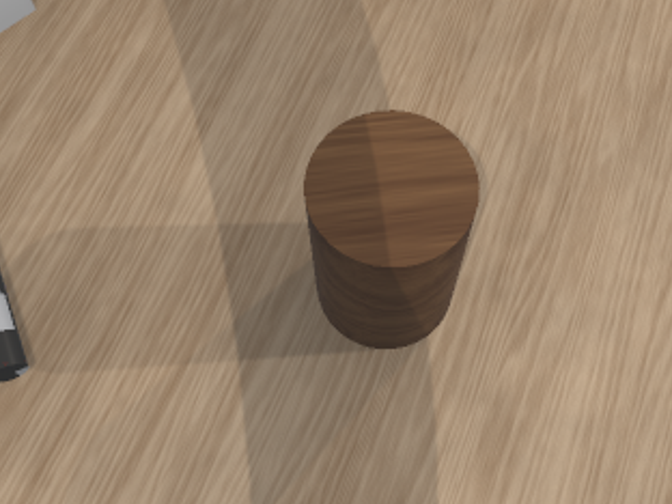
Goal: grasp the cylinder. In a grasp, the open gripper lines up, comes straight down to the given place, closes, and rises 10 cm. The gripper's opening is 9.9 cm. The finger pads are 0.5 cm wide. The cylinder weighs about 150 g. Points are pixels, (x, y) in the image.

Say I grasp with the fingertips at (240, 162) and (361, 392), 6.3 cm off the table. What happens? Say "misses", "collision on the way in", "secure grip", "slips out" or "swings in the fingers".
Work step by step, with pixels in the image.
Way in: clear.
Between the pads: nothing. They close 0.6 cm to the side of it.
Answer: misses
